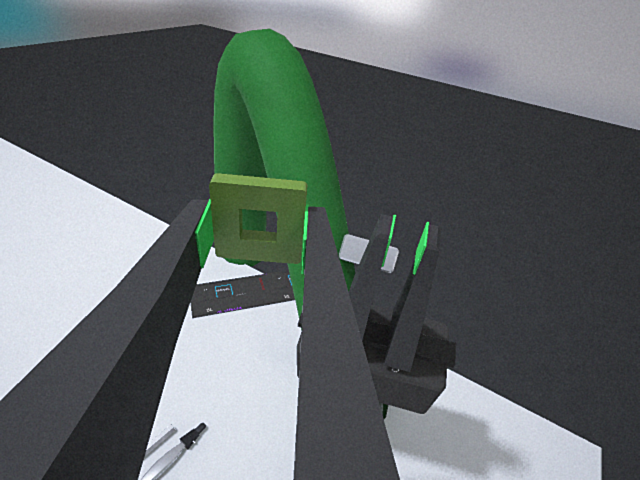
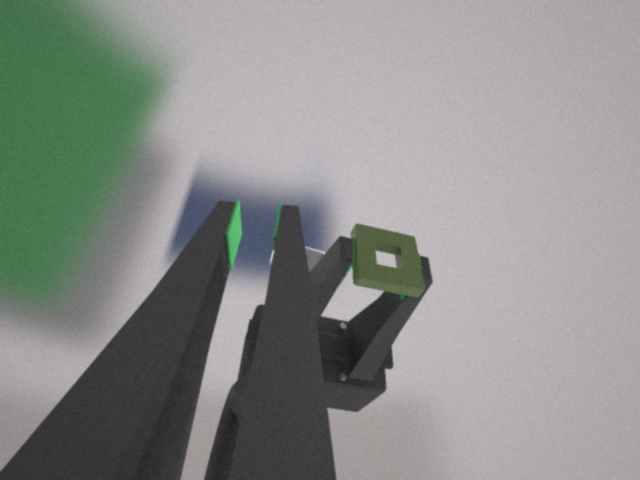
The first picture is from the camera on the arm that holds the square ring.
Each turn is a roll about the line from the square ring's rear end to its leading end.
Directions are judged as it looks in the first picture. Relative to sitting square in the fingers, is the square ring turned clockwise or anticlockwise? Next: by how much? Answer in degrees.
1.7 degrees clockwise
